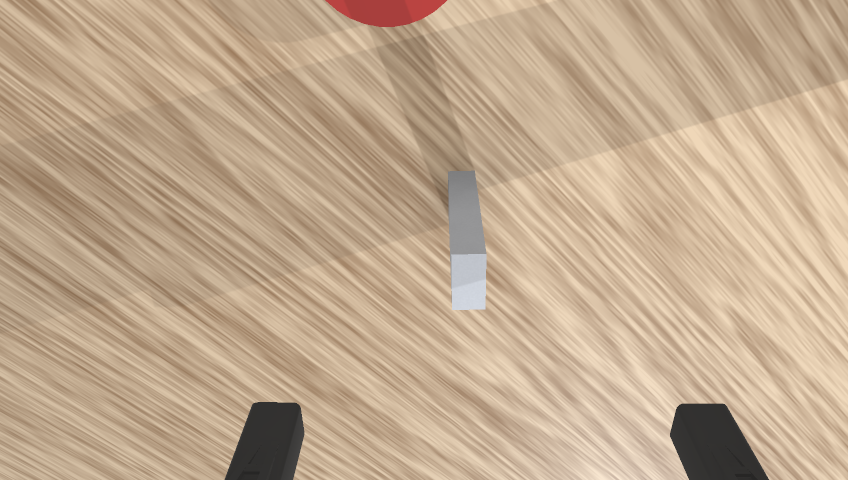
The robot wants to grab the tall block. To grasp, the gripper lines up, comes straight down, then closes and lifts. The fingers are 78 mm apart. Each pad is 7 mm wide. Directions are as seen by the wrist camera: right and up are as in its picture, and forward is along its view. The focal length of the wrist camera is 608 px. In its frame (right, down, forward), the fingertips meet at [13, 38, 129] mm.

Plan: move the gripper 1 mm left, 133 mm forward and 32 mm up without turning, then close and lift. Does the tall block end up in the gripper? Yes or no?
Yes
